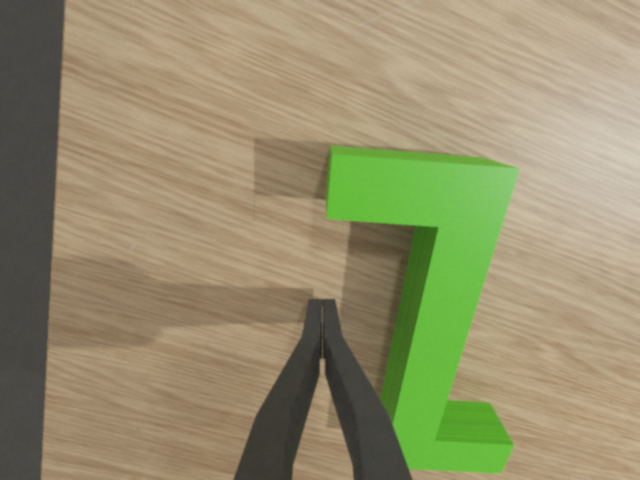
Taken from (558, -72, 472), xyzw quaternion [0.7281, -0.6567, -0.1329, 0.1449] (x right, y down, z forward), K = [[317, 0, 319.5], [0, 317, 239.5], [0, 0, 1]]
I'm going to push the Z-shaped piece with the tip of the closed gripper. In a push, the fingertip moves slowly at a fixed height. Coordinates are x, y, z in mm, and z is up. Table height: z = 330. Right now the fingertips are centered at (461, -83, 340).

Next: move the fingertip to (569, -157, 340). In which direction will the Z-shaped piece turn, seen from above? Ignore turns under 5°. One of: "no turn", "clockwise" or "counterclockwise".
clockwise

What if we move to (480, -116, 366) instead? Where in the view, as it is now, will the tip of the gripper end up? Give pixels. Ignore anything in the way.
(407, 326)

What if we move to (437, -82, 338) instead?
(316, 352)
